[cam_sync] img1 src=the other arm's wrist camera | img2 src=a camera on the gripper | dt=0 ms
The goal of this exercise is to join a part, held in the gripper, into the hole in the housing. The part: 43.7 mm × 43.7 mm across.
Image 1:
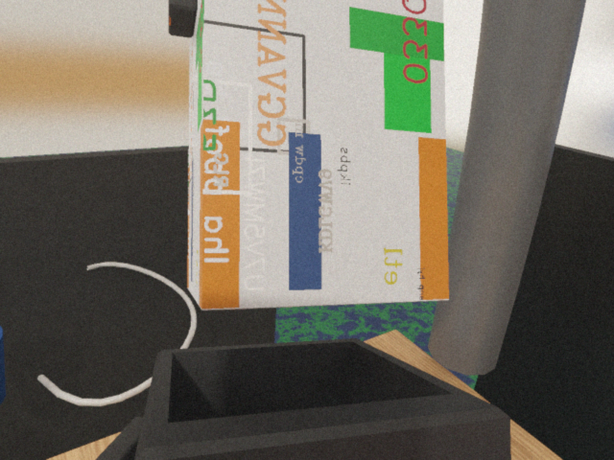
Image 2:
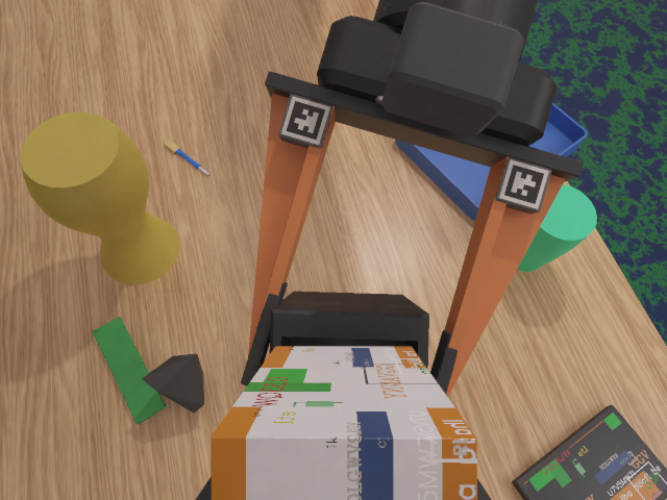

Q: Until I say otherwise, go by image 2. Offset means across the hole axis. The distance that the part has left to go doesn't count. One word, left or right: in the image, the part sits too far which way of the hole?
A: left
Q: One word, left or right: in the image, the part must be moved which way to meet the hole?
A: right
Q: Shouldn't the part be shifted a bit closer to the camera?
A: No
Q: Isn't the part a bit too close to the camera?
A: Yes
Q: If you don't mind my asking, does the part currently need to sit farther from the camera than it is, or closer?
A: farther
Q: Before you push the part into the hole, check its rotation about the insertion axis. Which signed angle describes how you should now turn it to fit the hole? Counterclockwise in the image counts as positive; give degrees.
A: -1.8°
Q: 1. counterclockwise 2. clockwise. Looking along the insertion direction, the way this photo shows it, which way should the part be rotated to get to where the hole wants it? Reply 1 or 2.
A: 2
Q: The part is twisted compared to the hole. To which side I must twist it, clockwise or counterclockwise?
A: Clockwise
